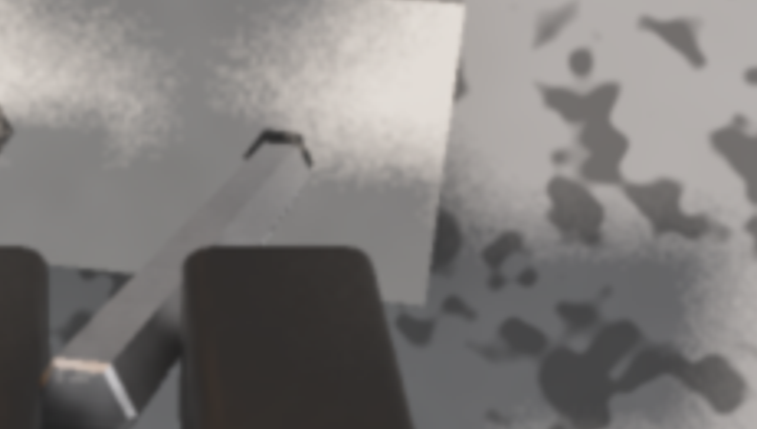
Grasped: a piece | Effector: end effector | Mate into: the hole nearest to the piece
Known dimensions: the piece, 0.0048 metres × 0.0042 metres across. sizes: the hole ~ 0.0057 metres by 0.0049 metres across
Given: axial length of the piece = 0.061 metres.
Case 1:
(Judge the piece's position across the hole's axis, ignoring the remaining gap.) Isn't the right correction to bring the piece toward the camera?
No

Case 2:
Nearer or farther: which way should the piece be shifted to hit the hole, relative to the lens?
Farther

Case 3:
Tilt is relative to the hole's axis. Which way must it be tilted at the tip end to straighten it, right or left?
left

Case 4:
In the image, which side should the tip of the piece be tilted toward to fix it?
Left

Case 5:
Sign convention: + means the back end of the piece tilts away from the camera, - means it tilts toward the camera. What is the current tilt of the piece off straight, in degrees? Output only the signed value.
-9

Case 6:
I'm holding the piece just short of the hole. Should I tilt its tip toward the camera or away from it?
Toward the camera.
